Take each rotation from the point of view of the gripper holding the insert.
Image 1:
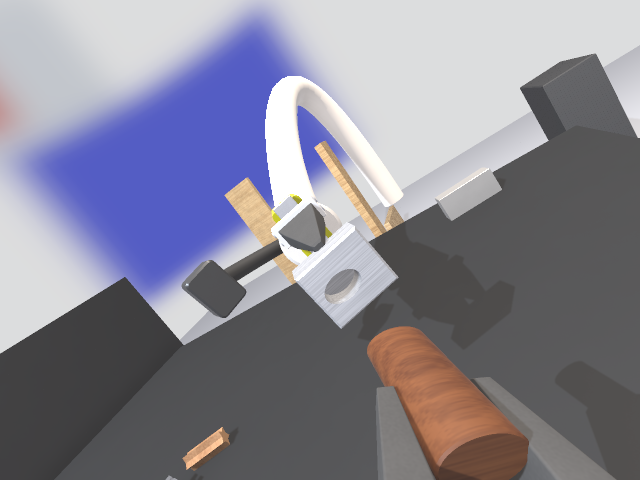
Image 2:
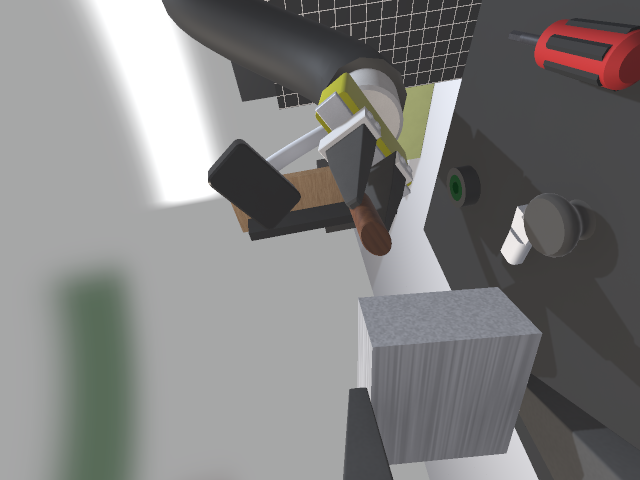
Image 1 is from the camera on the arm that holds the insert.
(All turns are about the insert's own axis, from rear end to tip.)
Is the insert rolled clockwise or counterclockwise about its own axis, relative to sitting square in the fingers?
Counterclockwise

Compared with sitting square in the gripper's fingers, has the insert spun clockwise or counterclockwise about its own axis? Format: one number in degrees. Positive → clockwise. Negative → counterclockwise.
-6
